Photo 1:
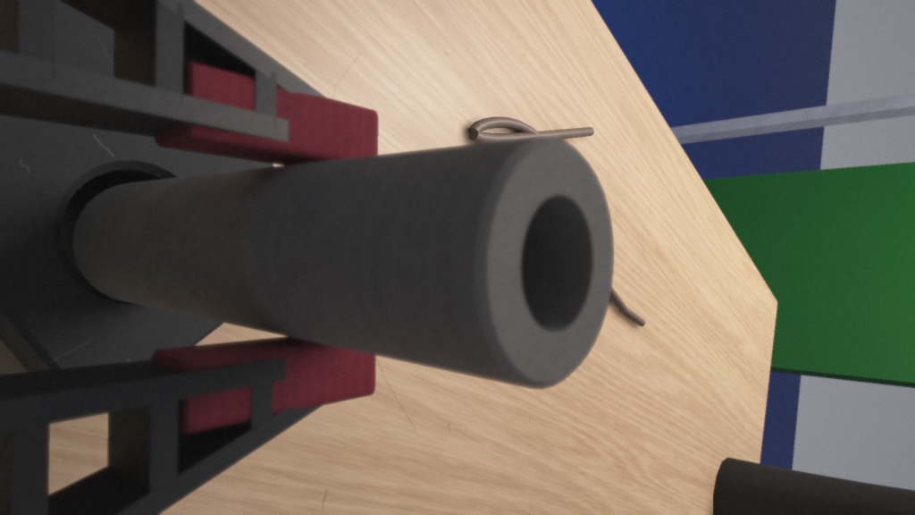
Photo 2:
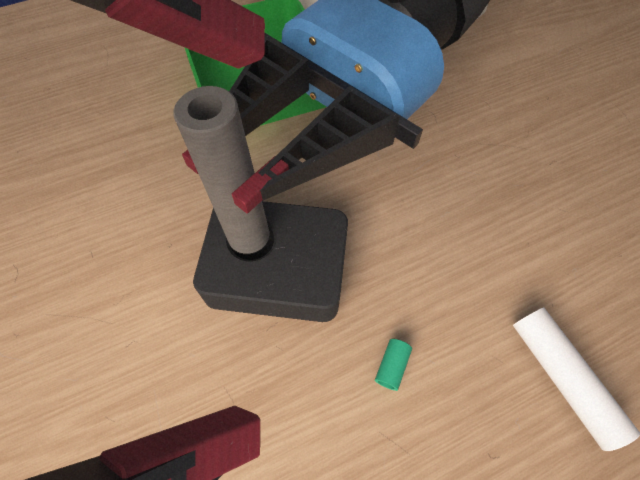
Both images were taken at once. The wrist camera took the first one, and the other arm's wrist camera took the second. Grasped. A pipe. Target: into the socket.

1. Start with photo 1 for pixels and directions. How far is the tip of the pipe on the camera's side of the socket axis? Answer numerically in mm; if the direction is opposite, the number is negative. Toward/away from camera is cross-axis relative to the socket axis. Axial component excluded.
0
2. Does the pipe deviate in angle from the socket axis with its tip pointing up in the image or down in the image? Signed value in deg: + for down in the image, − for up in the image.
-2
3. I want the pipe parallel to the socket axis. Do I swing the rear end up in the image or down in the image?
up
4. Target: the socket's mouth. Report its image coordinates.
x=137, y=232
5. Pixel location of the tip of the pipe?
x=140, y=242
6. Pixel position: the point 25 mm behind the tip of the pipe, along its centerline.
x=189, y=245
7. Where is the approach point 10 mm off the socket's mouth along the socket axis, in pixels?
x=154, y=231
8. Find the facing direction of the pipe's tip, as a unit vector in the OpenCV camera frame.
[-0.76, -0.04, 0.65]
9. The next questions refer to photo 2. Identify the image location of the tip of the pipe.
x=248, y=234
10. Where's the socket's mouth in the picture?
x=251, y=238
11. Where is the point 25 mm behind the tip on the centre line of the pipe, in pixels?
x=241, y=215
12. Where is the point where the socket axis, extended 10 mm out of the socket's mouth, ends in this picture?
x=249, y=231
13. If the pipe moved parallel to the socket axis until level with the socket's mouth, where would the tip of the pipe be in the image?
x=249, y=236
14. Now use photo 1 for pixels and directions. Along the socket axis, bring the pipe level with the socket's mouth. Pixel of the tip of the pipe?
x=137, y=242
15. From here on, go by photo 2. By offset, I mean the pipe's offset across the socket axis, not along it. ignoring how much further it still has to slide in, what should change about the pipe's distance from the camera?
make it closer
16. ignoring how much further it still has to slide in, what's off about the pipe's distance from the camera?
it's too far
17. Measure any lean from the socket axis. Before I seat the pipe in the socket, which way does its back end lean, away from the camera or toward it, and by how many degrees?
Away from the camera, by 2 degrees.
